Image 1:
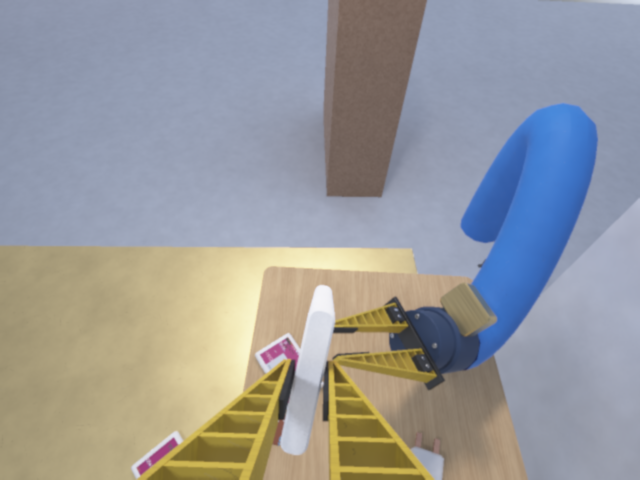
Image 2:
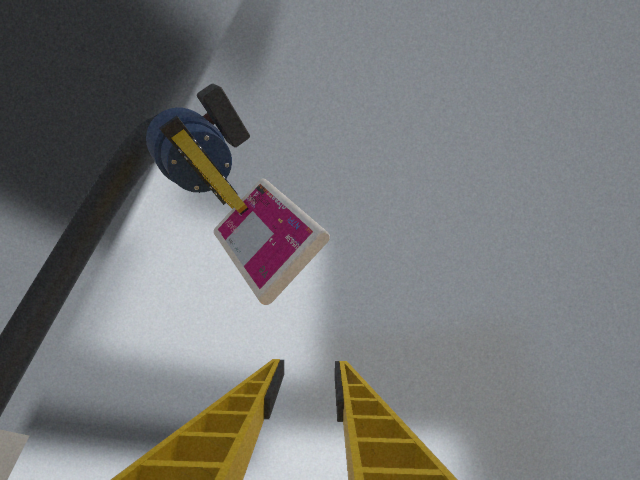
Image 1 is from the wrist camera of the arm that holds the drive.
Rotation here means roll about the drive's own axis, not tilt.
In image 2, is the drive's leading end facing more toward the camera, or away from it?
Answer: toward
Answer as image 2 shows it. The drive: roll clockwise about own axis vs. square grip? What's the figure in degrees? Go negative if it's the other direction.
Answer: -11
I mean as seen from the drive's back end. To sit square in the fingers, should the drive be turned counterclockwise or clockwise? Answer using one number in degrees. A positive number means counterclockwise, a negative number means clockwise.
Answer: 11
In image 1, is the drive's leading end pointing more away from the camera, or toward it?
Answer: away
